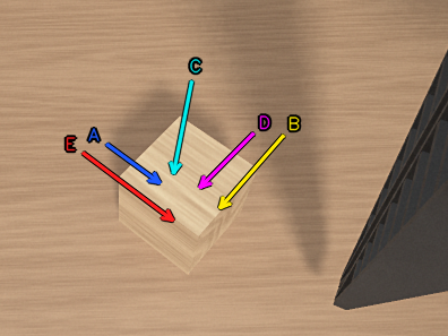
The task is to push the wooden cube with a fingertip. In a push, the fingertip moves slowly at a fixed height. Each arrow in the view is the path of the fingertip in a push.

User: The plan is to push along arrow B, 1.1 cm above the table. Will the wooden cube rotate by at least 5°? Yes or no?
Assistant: Yes
